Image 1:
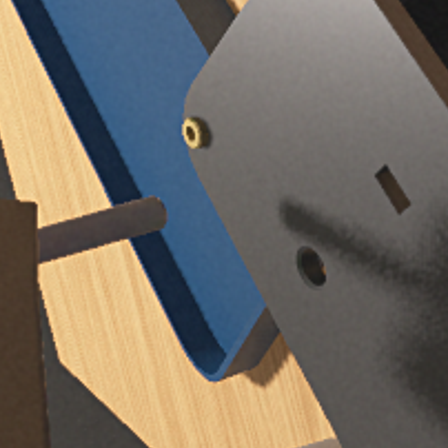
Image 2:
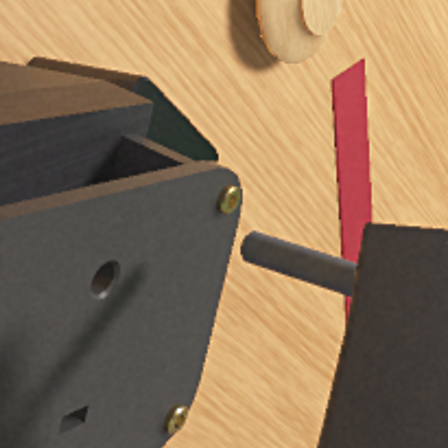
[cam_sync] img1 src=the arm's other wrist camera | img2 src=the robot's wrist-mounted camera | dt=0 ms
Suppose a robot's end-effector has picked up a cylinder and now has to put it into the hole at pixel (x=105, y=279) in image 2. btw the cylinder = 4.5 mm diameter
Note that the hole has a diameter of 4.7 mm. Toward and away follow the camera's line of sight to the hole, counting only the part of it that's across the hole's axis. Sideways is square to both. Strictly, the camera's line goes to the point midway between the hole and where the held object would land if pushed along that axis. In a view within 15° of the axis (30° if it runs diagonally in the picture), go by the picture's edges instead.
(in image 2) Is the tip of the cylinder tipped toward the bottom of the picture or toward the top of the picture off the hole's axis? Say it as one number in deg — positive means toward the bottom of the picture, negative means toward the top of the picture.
+6
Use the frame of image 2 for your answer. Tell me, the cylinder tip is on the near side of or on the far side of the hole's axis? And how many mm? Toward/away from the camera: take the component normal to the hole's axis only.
10 mm to the far side
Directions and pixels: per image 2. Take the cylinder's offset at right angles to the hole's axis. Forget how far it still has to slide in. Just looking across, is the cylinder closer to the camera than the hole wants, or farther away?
farther away
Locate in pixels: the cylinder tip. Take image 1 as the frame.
(161, 210)
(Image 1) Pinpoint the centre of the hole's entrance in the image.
(310, 268)
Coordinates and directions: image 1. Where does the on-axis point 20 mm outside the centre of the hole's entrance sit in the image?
(175, 307)
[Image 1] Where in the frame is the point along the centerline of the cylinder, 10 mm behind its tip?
(93, 230)
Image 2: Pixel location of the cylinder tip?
(246, 245)
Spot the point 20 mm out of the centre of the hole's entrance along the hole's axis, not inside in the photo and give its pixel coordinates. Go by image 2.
(220, 342)
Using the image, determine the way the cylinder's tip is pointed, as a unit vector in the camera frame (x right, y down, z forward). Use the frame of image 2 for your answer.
[-0.87, -0.17, 0.46]
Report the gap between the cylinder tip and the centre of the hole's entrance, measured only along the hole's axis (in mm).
12
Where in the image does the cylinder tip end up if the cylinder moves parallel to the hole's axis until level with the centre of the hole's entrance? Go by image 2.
(183, 214)
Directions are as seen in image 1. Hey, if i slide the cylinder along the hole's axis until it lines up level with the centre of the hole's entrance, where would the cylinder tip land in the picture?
(234, 191)
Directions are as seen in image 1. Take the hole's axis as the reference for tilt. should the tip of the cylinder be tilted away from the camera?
yes
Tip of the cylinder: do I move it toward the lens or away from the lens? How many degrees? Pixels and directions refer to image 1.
Away from the lens, 7°
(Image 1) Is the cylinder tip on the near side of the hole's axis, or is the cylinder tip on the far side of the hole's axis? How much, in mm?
11 mm to the far side
